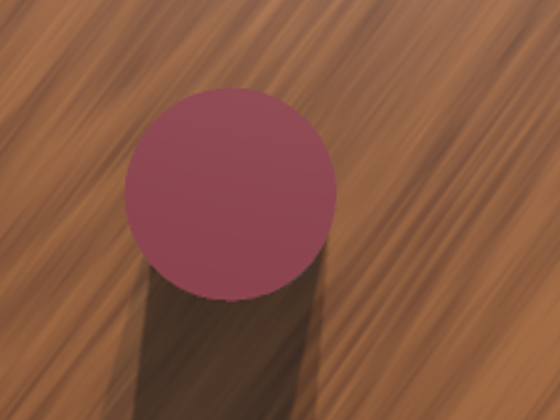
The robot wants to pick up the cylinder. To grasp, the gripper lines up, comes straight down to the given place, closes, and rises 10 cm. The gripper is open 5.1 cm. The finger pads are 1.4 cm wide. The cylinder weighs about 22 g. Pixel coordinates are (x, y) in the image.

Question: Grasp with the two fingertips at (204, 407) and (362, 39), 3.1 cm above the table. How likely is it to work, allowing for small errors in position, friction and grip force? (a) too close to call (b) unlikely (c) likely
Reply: c
